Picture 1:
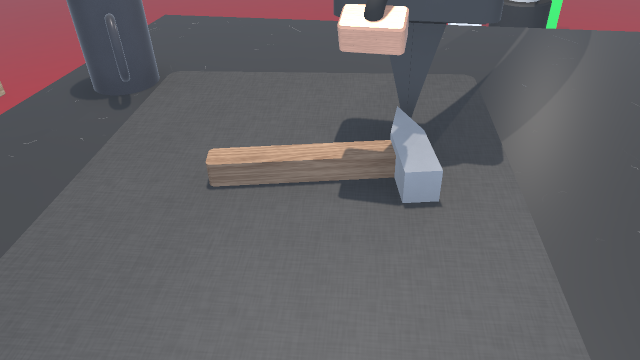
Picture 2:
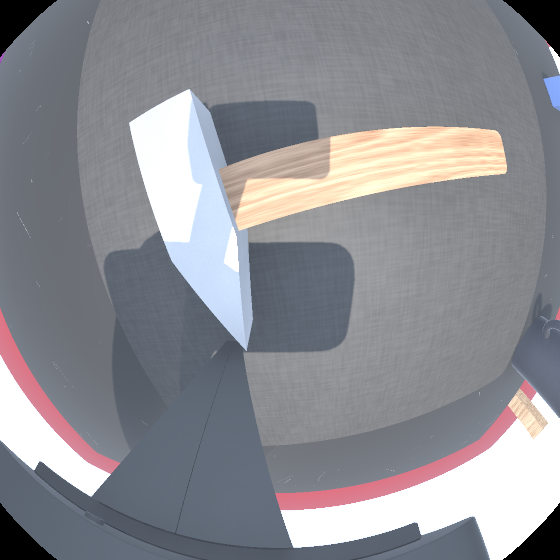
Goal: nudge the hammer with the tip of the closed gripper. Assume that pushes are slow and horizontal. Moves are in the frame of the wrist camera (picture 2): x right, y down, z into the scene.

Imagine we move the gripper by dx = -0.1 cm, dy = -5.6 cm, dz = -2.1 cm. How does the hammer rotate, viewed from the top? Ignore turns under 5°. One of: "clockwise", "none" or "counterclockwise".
counterclockwise
